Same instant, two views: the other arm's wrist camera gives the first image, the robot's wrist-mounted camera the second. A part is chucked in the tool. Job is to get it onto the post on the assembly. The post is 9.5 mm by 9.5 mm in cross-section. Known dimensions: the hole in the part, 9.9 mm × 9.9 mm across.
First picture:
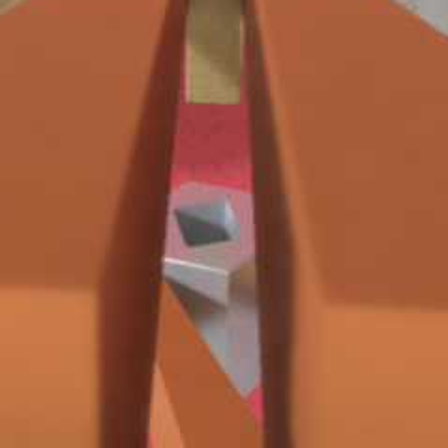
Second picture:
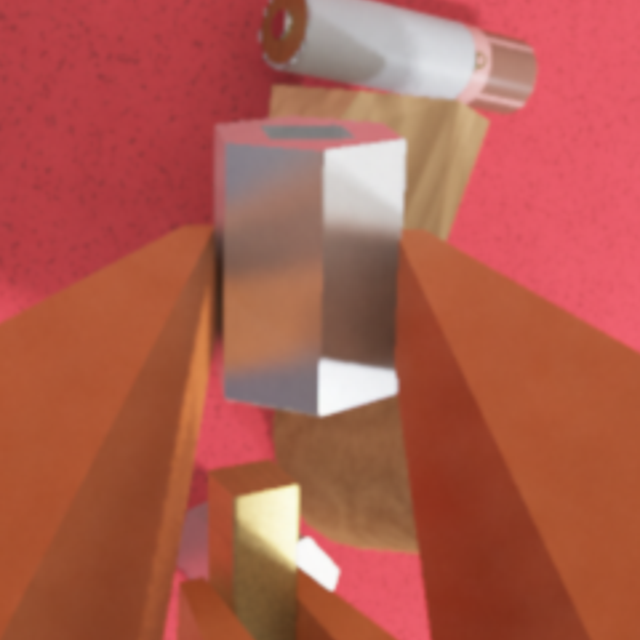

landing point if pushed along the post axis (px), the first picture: (209, 132)
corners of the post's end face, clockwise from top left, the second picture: (205, 469), (269, 458), (300, 485), (234, 498)
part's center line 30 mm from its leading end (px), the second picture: (307, 134)
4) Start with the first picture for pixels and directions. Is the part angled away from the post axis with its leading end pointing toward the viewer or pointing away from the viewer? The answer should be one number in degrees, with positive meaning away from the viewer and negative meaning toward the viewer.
1
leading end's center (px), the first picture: (207, 222)
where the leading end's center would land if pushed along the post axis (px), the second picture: (300, 518)
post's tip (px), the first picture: (213, 87)
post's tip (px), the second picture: (252, 477)
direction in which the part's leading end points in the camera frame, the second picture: [-0.01, 0.97, 0.23]
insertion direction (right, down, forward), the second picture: [0.00, 0.97, 0.22]
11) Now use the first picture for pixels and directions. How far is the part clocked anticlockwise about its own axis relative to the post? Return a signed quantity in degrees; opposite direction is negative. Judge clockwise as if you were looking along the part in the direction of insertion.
-17
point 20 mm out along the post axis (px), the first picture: (211, 181)
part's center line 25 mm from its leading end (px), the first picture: (205, 336)
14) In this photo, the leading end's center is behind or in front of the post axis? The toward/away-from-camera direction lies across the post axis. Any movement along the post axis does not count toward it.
in front
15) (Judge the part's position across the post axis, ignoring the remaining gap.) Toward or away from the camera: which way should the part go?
Away from the camera
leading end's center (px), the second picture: (302, 379)
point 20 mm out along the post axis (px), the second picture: (253, 334)
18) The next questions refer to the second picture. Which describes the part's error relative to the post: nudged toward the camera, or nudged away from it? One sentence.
It's nudged toward the camera.
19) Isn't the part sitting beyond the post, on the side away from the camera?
No
